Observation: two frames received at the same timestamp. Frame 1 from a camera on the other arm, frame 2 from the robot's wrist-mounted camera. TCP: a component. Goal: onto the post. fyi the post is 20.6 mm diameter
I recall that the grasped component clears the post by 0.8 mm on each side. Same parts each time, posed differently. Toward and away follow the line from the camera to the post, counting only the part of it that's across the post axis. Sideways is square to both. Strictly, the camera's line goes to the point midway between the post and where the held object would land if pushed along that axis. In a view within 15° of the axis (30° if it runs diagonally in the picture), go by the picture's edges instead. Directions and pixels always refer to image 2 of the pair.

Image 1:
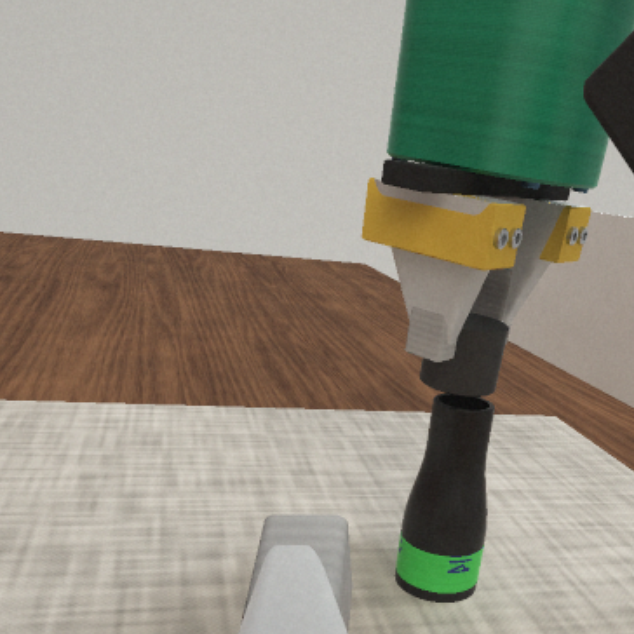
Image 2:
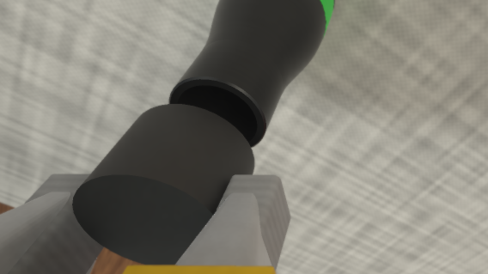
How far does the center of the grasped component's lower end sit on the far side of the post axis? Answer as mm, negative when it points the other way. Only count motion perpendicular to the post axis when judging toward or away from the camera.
9.2

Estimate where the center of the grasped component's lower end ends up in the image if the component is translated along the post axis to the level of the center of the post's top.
[201, 141]

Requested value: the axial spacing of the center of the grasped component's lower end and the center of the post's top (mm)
3.5

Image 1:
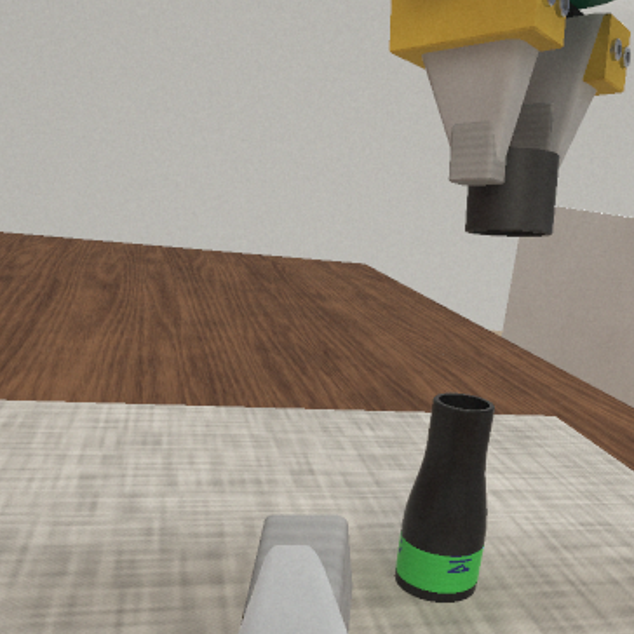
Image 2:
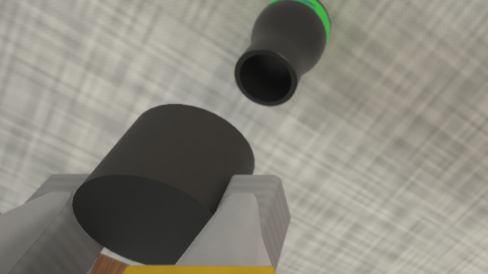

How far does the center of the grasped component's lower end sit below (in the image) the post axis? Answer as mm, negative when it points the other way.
-4.1

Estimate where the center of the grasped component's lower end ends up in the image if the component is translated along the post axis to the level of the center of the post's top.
[254, 67]

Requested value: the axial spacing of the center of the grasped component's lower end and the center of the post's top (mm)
53.5

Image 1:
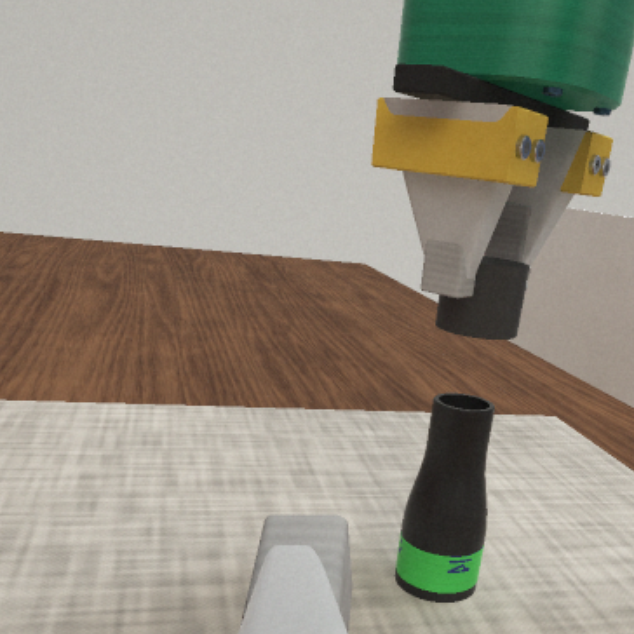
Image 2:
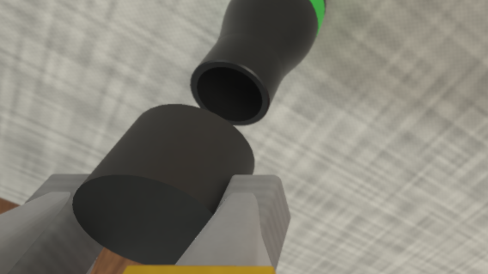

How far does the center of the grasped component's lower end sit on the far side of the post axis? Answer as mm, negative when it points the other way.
0.0

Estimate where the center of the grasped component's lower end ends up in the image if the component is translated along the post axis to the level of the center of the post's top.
[229, 95]

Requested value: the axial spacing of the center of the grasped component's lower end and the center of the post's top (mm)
23.7

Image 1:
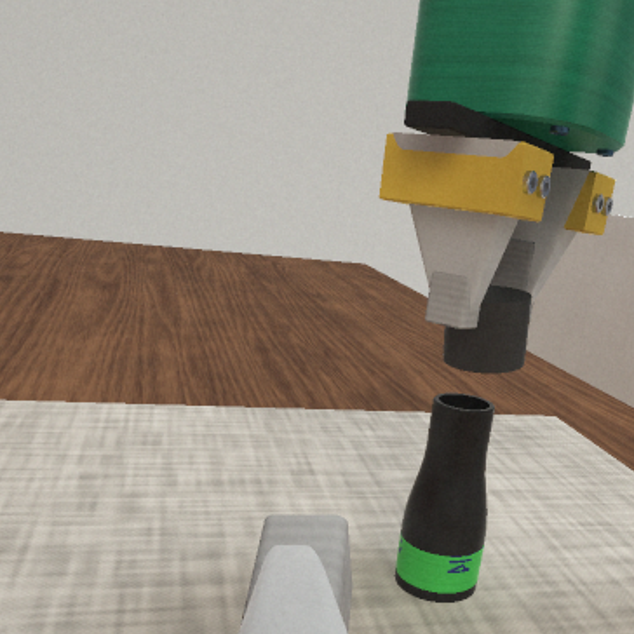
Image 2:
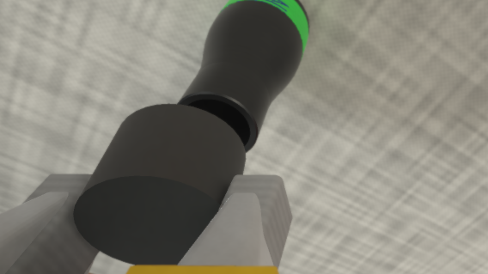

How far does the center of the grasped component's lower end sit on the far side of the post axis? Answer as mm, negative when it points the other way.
-1.8

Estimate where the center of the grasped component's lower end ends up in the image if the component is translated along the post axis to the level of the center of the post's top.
[204, 116]

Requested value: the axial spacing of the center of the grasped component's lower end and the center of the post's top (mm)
14.3
